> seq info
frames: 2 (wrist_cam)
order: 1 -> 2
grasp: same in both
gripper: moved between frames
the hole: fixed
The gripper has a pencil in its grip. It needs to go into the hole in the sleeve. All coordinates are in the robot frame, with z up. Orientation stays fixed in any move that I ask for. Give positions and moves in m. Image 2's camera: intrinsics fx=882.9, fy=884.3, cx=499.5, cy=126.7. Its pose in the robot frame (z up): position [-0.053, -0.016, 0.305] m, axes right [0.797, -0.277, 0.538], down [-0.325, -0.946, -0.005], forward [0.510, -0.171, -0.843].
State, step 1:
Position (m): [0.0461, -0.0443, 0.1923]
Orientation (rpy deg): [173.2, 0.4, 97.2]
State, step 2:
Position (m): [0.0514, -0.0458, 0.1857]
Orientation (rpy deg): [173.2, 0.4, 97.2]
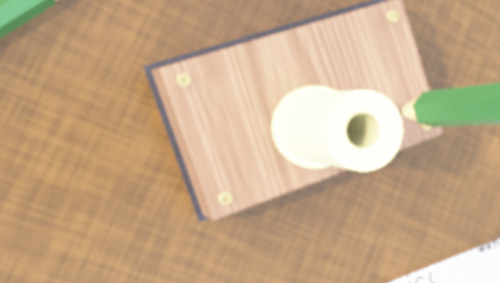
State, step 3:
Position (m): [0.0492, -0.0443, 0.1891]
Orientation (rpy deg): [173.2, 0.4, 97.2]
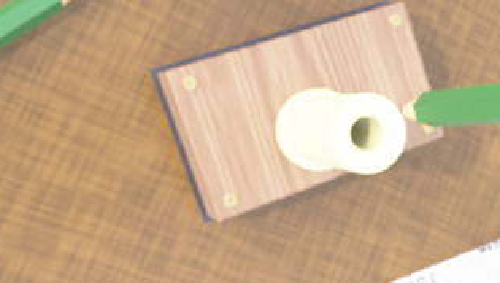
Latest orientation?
[173.2, 0.4, 97.2]
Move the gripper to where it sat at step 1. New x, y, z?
[0.0461, -0.0443, 0.1923]
